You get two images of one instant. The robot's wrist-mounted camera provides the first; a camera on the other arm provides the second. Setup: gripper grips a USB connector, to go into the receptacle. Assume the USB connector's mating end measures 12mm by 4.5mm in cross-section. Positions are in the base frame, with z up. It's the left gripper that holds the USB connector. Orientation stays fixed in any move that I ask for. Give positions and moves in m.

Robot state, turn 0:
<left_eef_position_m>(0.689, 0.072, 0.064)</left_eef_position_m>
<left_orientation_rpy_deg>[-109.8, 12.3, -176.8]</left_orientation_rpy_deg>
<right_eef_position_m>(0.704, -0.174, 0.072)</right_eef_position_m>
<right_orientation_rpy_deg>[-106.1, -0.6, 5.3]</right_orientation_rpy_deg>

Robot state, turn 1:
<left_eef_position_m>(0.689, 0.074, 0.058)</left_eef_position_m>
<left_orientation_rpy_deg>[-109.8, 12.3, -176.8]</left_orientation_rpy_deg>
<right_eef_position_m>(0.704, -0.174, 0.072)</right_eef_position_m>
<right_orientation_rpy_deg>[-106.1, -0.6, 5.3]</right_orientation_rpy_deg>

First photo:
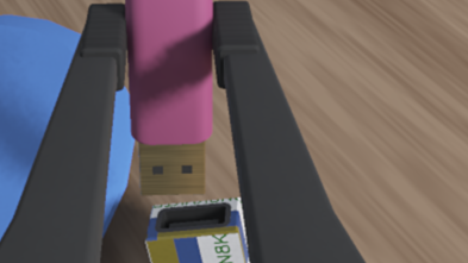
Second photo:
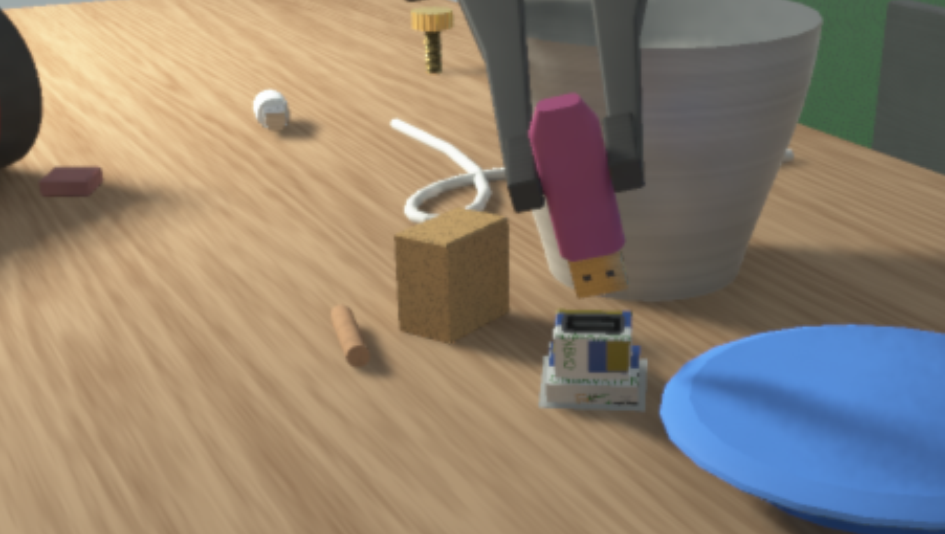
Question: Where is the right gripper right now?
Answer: (0.704, -0.174, 0.072)

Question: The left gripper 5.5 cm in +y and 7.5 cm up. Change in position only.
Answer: (0.000, 0.055, 0.075)

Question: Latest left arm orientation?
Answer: [-109.8, 12.3, -176.8]
